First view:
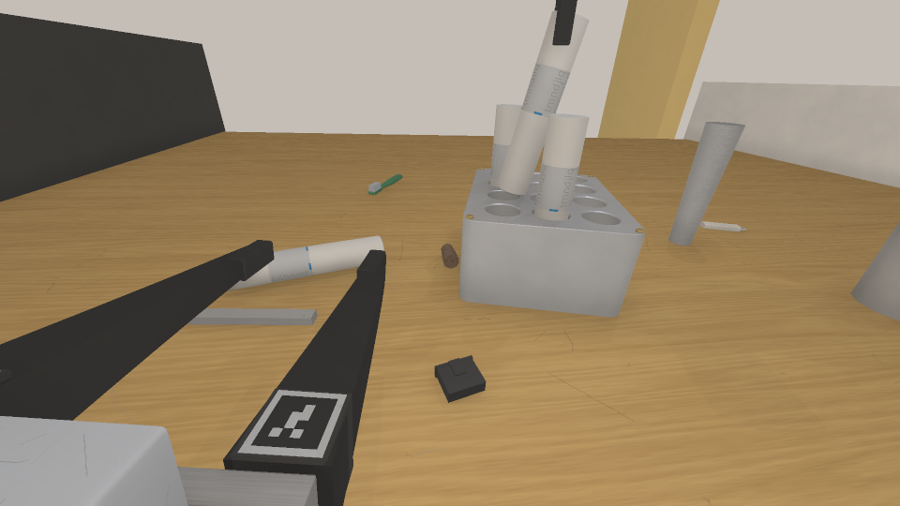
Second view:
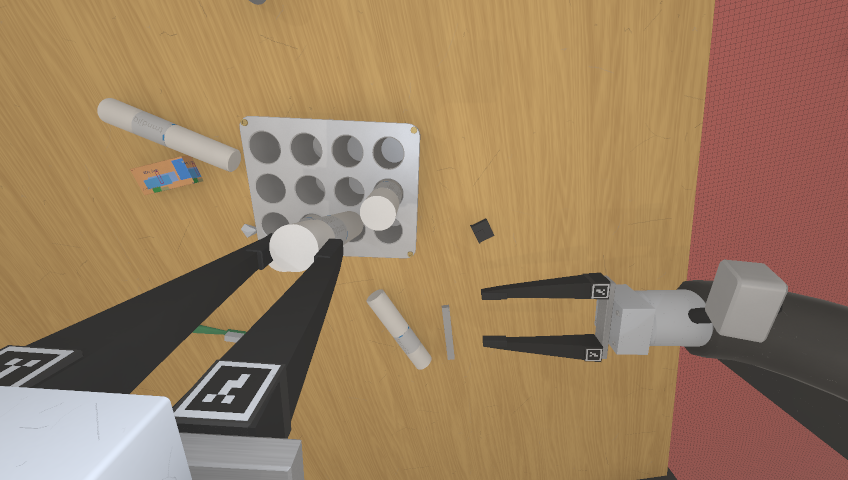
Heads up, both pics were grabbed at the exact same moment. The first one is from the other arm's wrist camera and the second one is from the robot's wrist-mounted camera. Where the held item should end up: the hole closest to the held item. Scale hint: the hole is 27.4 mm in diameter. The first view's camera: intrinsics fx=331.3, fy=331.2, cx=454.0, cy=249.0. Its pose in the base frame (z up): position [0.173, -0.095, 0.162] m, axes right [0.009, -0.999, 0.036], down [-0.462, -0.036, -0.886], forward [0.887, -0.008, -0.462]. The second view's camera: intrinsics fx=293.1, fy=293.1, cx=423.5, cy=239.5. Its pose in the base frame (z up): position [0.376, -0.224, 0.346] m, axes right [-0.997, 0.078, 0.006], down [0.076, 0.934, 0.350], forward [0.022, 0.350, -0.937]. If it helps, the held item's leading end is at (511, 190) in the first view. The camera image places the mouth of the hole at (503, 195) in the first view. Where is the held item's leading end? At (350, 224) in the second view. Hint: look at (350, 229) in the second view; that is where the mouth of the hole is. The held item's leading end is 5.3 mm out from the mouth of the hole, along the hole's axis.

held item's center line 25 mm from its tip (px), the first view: (521, 161)
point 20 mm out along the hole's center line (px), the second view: (345, 236)
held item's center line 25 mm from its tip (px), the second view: (343, 227)
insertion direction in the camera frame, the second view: [-0.01, -0.35, 0.94]
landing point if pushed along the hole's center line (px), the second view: (351, 222)
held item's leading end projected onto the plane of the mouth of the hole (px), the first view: (510, 195)
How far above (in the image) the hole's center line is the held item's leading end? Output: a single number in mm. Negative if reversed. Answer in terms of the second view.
7
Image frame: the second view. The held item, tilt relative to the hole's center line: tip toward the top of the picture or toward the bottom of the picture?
down
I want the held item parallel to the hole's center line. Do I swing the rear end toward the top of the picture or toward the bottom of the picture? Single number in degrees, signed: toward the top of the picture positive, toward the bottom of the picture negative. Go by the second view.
-12
